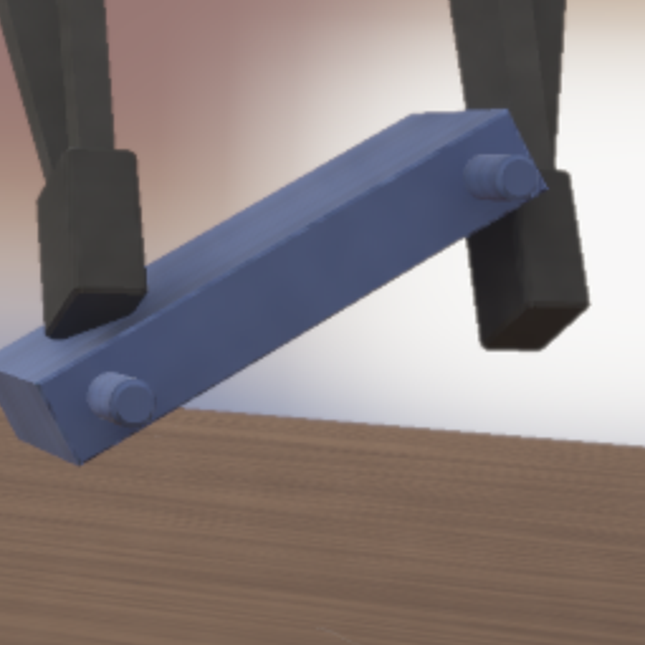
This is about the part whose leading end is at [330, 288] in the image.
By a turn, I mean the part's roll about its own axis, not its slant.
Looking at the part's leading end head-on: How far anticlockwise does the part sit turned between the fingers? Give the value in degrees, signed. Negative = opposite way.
31
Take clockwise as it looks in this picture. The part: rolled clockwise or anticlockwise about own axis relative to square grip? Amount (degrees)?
anticlockwise, 31°
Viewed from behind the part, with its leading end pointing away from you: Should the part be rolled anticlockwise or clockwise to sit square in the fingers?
anticlockwise
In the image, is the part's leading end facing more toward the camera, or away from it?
toward
